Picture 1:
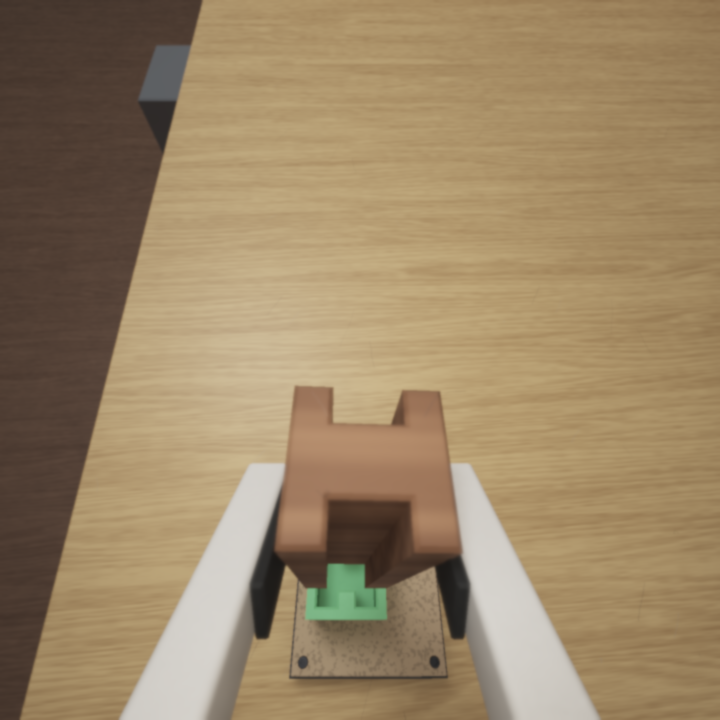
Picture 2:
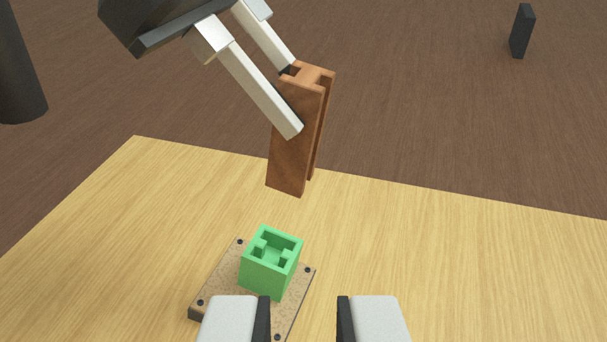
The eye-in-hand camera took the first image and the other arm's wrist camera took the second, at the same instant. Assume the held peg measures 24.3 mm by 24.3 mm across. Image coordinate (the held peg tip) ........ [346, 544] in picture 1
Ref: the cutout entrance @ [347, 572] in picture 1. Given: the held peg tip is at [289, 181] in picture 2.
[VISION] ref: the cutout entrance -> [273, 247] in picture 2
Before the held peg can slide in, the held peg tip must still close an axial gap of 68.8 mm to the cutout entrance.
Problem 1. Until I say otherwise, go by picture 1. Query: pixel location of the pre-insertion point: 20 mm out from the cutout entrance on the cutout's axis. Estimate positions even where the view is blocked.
[347, 566]

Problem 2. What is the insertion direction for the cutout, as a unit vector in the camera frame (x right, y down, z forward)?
[-0.03, 0.59, 0.81]

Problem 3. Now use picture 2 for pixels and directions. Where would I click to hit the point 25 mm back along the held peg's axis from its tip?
[294, 152]

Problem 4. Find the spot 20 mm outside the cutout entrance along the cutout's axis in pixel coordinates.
[277, 230]

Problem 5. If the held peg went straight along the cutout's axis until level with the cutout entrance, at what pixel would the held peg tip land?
[275, 247]

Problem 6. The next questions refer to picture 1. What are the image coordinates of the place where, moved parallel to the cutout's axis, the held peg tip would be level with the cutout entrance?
[346, 570]

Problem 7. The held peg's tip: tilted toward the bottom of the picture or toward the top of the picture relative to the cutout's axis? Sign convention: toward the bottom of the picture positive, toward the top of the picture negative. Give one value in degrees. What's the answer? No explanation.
-1

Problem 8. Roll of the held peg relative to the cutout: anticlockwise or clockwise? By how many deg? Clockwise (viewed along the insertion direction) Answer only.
0°

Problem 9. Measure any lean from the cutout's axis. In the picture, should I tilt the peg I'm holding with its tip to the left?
No

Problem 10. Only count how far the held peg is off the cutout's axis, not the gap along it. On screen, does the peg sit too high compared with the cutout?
Yes

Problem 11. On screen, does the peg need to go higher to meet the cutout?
No
